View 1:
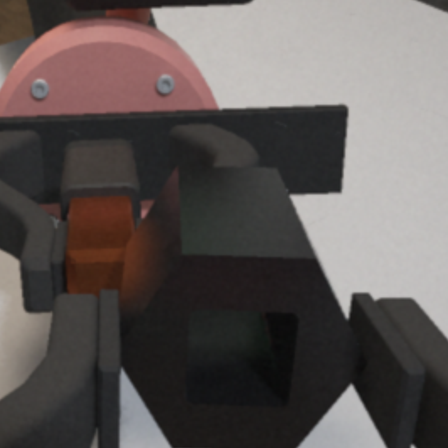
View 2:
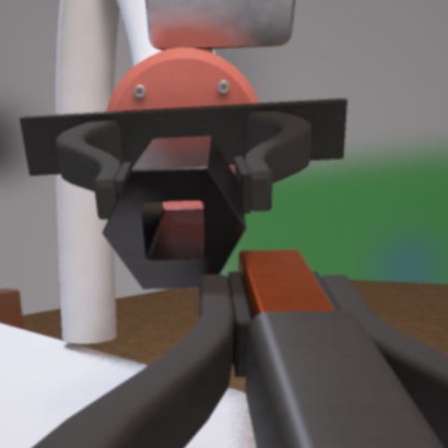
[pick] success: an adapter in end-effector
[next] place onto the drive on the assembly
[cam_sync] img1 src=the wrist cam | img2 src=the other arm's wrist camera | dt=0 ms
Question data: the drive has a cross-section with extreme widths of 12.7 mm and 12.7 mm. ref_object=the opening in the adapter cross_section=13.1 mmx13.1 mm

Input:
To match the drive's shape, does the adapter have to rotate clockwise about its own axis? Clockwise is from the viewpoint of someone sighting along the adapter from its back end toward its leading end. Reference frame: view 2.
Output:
no

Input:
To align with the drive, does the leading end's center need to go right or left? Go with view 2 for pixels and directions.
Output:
right

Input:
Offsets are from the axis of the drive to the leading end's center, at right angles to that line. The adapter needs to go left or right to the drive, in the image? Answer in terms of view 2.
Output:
Right

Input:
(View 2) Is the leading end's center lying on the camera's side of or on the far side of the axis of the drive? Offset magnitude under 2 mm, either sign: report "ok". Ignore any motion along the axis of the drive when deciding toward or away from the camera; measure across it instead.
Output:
camera's side

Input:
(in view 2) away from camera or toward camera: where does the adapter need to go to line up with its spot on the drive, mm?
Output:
away from camera, 12 mm

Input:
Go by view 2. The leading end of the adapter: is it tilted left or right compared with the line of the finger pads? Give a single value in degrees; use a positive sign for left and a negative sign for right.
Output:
+4

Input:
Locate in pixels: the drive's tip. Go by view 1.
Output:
(103, 286)

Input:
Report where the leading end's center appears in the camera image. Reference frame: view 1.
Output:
(221, 246)

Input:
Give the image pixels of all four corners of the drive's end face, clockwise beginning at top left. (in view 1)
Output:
(71, 259), (132, 257), (134, 312), (75, 315)

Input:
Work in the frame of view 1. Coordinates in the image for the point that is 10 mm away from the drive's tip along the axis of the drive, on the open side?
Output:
(104, 311)

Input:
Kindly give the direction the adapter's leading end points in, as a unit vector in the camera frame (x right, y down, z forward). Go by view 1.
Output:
[0.04, -0.43, 0.90]

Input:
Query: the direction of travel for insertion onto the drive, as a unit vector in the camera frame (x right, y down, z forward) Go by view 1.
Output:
[-0.04, -0.44, 0.90]

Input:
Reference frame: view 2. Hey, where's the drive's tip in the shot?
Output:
(266, 275)

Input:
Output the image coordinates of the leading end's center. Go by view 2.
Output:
(173, 231)

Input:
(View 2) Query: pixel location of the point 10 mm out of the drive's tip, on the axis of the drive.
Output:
(260, 258)

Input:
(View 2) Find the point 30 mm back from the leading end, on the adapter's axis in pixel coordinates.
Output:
(182, 195)

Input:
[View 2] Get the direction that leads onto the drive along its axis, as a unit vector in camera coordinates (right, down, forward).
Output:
[0.02, 0.40, -0.92]

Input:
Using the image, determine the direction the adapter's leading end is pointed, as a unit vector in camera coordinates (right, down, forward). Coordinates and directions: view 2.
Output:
[-0.06, 0.40, -0.91]

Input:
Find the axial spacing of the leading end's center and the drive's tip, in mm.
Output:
5 mm

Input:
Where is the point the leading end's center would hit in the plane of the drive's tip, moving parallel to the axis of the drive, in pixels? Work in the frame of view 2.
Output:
(173, 238)

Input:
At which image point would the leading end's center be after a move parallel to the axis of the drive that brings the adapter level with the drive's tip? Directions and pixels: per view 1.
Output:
(217, 236)

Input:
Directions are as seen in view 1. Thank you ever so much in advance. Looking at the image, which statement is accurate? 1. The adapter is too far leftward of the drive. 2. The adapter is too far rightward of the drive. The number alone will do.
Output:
2

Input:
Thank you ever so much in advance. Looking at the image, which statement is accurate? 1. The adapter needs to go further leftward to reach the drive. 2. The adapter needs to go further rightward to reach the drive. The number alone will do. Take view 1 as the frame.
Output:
1

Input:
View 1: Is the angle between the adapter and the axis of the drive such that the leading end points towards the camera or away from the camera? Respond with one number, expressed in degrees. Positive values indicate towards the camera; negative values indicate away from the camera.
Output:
-1

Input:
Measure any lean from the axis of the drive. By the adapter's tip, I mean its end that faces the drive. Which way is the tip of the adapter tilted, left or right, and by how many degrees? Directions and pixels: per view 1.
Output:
Right, 4 degrees
